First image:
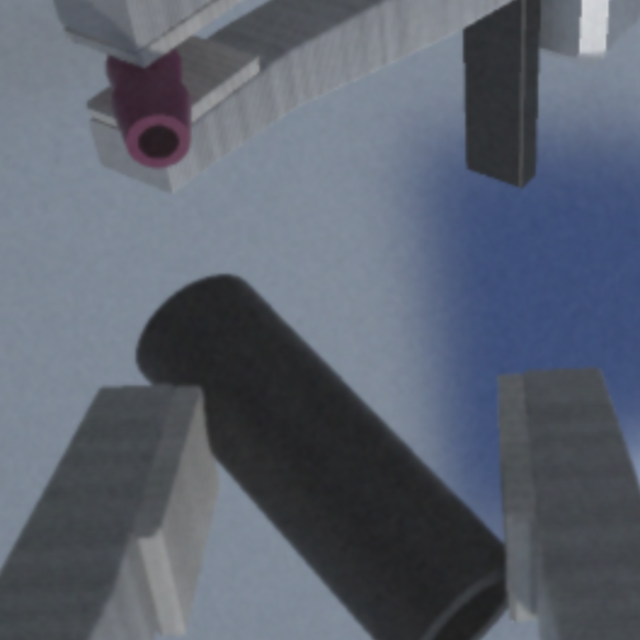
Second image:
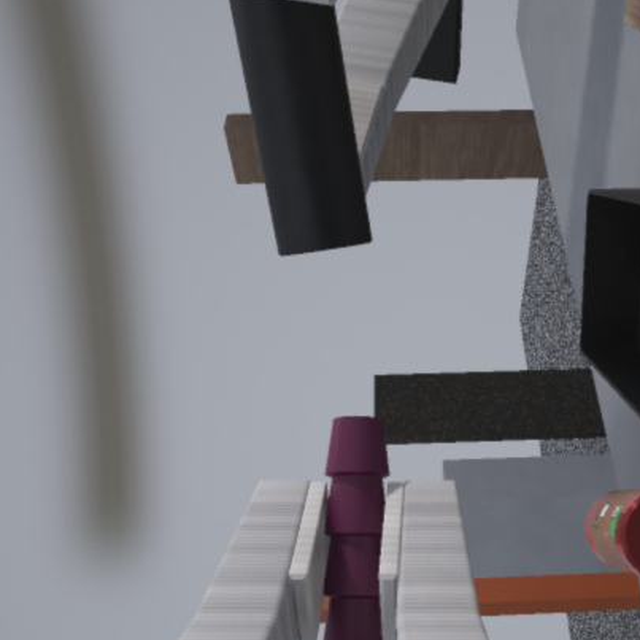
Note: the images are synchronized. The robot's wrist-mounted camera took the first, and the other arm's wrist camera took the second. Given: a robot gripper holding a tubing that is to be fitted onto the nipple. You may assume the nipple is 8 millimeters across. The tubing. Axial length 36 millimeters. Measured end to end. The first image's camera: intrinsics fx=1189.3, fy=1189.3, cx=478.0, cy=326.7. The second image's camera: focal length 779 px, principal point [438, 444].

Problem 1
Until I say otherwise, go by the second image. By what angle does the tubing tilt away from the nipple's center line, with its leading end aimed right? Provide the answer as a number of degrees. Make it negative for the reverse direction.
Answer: 11

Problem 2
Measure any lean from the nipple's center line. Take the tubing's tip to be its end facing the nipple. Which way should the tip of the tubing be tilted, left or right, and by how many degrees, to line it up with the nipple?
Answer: Left, 11 degrees

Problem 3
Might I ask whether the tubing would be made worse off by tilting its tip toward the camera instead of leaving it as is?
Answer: No

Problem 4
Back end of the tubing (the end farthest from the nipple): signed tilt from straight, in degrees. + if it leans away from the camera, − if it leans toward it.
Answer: -24°

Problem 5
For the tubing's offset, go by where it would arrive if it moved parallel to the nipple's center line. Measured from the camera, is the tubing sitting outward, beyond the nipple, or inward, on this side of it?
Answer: Outward

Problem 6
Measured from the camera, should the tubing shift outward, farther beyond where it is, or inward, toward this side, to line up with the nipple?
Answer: Inward

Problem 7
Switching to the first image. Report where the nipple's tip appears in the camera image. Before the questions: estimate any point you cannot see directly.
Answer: [158, 142]

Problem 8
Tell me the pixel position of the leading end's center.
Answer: [194, 327]

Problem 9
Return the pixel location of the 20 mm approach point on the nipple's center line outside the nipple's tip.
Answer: [183, 271]

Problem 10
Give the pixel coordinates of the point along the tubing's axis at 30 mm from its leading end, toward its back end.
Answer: [413, 563]

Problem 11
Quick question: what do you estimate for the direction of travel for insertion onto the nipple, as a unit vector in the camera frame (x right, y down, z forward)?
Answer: [-0.29, -0.67, 0.68]

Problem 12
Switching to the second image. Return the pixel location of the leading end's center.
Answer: [326, 249]

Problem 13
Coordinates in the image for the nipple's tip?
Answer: [358, 420]

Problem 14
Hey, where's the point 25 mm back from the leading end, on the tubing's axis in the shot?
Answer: [288, 37]

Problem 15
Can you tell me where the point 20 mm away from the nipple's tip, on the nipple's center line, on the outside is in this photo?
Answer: [360, 267]

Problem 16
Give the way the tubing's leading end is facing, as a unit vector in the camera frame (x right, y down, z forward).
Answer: [0.14, 0.95, 0.28]

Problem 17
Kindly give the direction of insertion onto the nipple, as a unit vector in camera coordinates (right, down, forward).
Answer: [0.00, 0.99, -0.15]

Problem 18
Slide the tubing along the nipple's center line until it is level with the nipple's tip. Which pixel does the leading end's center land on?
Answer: [322, 420]

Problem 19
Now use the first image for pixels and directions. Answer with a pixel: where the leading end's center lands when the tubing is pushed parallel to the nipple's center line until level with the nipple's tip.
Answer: [165, 179]
